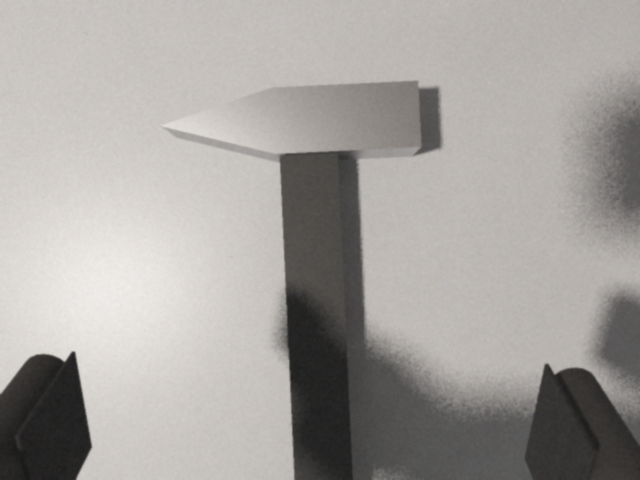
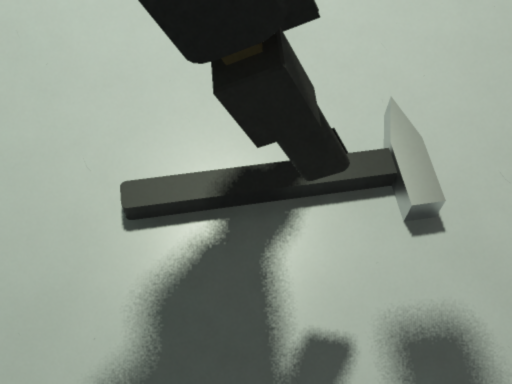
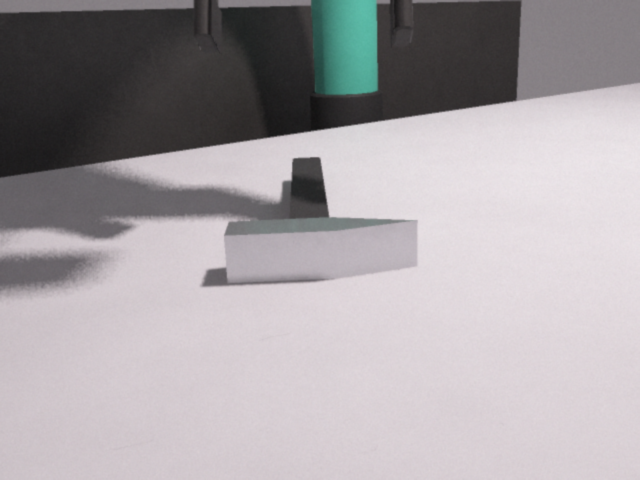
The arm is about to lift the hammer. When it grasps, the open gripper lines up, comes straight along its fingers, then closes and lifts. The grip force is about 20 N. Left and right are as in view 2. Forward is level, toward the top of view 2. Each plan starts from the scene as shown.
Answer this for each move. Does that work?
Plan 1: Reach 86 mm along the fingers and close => Yes
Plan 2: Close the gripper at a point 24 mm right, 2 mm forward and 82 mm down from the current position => Yes
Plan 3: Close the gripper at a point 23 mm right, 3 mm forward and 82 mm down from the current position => Yes
